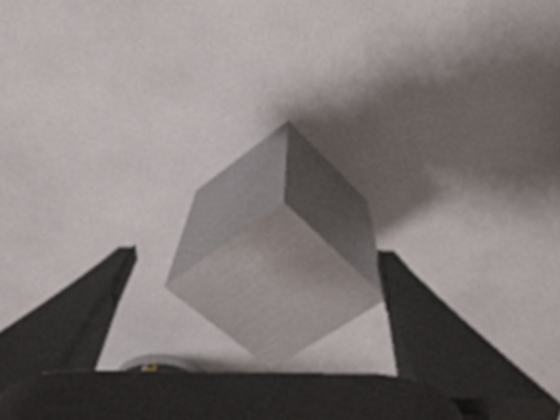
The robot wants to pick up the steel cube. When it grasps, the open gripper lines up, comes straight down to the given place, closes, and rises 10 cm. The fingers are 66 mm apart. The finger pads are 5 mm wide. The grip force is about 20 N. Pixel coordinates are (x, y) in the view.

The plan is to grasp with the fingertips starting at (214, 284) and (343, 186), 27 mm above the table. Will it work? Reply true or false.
true
